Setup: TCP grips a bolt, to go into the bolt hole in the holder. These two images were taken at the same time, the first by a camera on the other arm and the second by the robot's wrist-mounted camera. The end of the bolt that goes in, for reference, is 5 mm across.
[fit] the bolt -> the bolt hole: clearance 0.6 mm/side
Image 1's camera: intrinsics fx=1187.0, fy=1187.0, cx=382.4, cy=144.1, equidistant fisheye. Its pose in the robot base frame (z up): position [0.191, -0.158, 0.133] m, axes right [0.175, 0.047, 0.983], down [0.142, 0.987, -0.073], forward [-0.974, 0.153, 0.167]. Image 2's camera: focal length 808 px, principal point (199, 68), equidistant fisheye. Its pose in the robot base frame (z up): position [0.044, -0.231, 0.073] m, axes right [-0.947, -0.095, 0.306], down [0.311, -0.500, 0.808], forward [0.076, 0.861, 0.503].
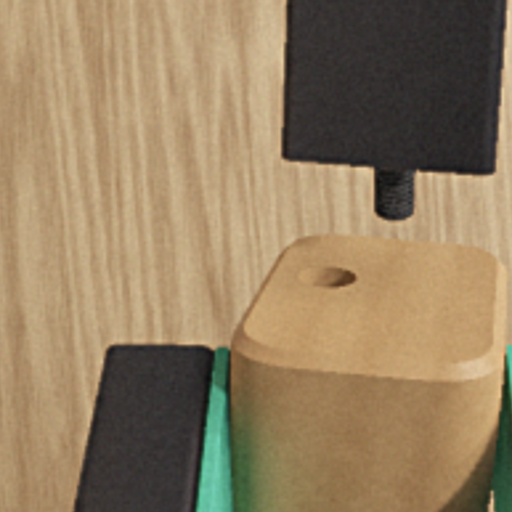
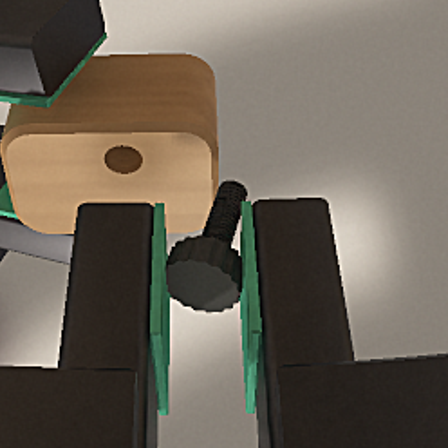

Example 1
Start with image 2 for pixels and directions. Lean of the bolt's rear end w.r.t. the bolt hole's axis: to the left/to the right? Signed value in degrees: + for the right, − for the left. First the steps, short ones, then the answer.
Tip at (233, 190)
20 mm back along its center line: (201, 282)
If it were straight, that would be at (239, 286)
The difference has a component of 37.1 px to the left
At about 6.82 px/mm, that's 37.1 / 6.82 = 5.4 mm
Its rear end leans asin(5.4 / 20) = 16° that way, so its tip points to the right
Answer: -16

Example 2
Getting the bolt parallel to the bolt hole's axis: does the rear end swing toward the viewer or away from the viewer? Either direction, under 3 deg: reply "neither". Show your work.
If it were straight, the bolt would be seen about 45° from end-on
It's seen about 46° from end-on
Its rear end leans 46 - 45 = 1° away from the viewer, so its tip points toward the viewer
Answer: neither

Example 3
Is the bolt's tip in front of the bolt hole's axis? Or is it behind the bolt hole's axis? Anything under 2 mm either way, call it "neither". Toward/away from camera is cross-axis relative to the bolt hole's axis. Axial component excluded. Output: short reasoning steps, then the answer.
Image 2: tip at (233, 190), bolt hole at (123, 159)
Image 1: tip at (394, 211), bolt hole at (327, 276)
Let g be the gap along the axis, d the offset away from image 2's camera, and s the offset to the right in image 2
s ≈ 18.0 mm
In image 2 it looks 3.5 mm out along the axis: 0.68 g + 0.73 d - 0.07 s = 3.5
In image 1 it looks 8.1 mm out along the axis: 0.94 g - 0.07 d + 0.35 s = 8.1
Solving: g = 2.2 mm, d = 4.4 mm
Answer: Behind
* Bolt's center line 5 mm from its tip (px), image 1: (394, 175)
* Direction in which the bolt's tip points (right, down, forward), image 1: [-0.01, 0.87, 0.50]
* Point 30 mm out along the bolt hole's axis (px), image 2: (111, 309)
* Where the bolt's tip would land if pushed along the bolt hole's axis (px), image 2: (232, 180)
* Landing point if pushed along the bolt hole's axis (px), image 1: (393, 229)
